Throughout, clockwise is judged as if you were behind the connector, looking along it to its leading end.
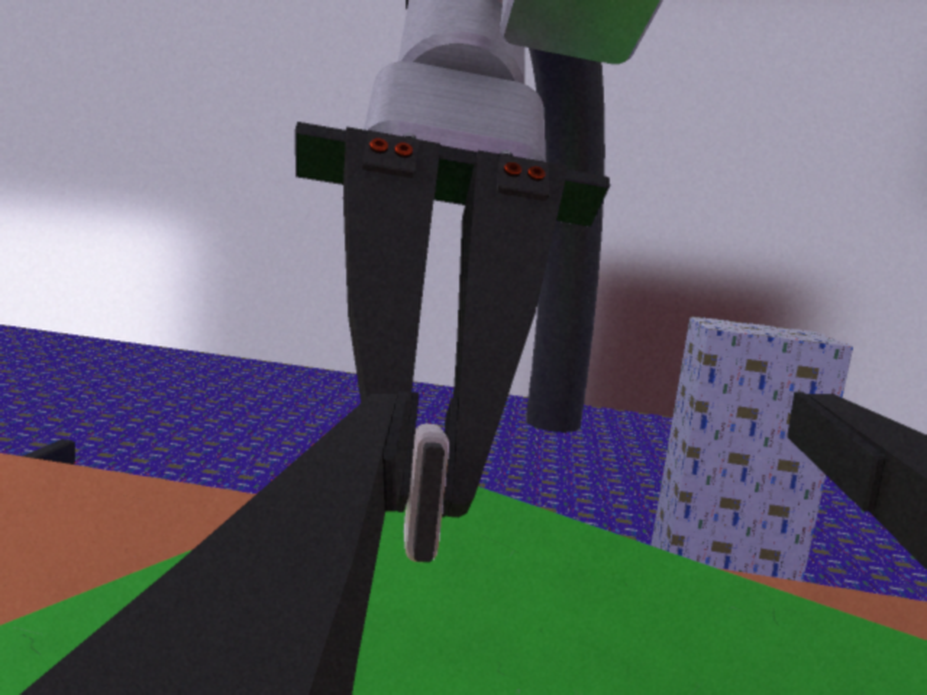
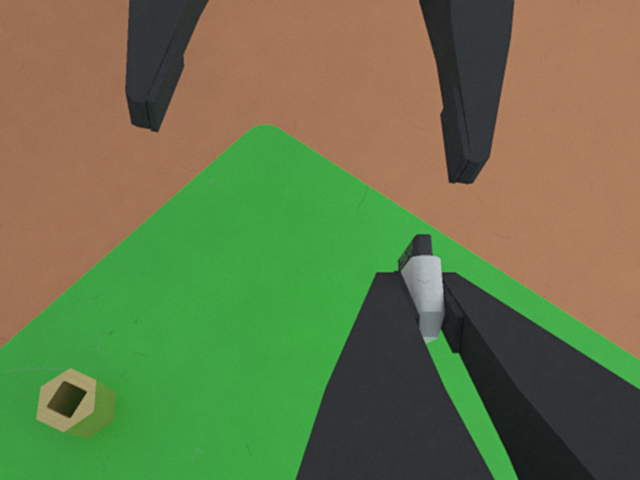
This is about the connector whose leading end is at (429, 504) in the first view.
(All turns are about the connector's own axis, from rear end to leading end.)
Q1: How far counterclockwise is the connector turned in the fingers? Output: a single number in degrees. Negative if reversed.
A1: -2

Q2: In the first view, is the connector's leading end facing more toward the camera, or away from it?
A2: toward

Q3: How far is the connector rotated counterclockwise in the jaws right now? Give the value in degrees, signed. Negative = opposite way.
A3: -2
